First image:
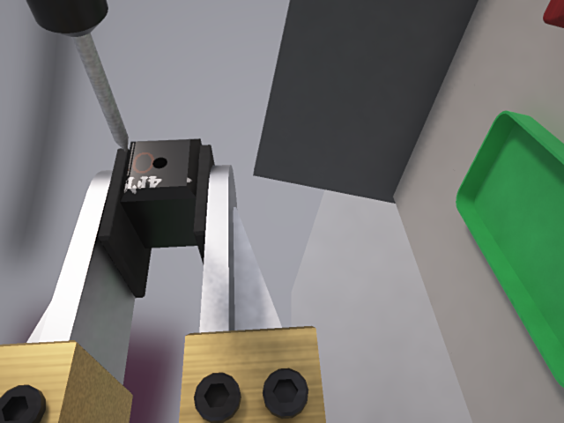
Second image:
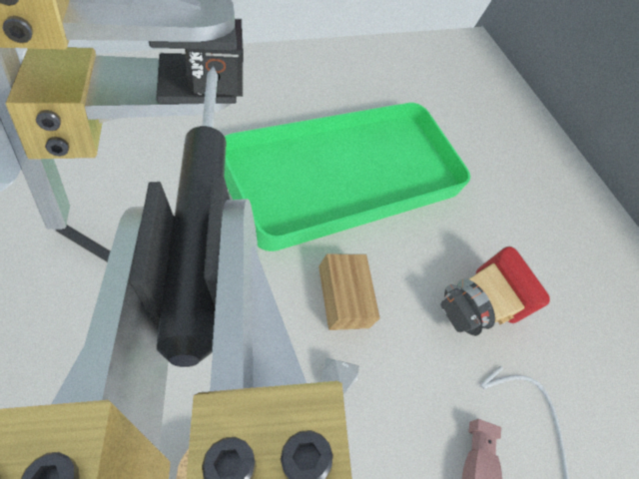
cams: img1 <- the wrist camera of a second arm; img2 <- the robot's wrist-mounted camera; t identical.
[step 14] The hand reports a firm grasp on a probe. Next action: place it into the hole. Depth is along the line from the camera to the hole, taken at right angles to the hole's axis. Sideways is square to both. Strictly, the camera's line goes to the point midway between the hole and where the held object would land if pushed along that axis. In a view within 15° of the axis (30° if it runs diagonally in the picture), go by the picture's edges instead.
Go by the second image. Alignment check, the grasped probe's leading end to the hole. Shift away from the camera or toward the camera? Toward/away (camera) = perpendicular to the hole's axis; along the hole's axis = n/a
Away
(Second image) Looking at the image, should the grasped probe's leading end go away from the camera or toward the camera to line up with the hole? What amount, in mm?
Away, 4.7 mm
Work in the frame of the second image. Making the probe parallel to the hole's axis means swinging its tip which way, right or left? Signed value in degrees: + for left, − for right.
2
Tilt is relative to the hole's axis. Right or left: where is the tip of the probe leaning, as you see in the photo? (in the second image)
right
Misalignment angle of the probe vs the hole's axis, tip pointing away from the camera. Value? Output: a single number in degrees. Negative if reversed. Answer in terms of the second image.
-3
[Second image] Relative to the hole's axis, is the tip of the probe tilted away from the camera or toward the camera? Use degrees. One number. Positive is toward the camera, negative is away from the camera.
3
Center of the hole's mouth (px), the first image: [160, 162]
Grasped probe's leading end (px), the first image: [126, 151]
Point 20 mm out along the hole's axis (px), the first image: [126, 69]
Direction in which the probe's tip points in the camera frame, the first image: [-0.06, 0.53, 0.85]
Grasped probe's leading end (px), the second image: [213, 67]
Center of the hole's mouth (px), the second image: [215, 76]
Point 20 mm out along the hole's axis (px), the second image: [214, 126]
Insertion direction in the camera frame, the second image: [-0.13, -0.75, 0.65]
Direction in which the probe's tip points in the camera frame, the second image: [-0.08, -0.78, 0.62]
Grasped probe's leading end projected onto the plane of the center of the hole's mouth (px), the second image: [213, 58]
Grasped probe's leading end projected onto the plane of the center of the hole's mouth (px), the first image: [132, 165]
